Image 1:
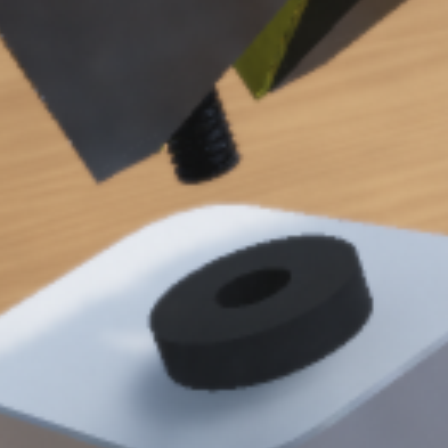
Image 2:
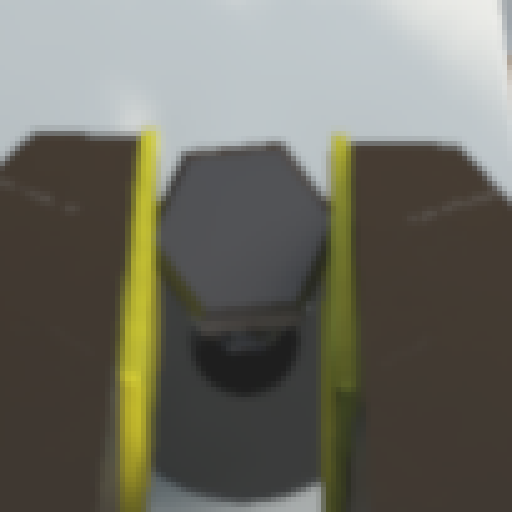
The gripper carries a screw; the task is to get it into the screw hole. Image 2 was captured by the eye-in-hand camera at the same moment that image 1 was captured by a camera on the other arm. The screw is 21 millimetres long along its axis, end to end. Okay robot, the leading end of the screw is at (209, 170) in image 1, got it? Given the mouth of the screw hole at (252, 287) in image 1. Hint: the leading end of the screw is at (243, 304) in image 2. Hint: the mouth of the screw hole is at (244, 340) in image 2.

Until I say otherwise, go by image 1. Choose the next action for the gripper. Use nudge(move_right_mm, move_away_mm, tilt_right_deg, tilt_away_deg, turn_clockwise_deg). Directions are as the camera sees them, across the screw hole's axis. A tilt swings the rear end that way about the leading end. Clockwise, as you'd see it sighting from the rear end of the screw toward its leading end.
nudge(0.2, -0.2, 0, 0, 0)
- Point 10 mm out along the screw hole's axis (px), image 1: (216, 183)
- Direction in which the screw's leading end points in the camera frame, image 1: [0.30, 0.78, 0.55]
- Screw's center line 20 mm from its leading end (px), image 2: (242, 233)
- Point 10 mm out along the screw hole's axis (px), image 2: (244, 311)
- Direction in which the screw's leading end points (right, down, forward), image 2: [0.04, 0.31, 0.95]
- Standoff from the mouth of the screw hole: 11.3 mm
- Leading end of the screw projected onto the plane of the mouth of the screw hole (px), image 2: (243, 336)
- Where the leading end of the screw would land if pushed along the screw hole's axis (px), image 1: (250, 287)
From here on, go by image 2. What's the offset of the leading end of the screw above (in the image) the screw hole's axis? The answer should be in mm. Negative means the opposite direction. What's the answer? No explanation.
0.2
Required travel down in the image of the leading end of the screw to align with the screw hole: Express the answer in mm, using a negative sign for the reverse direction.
0.2
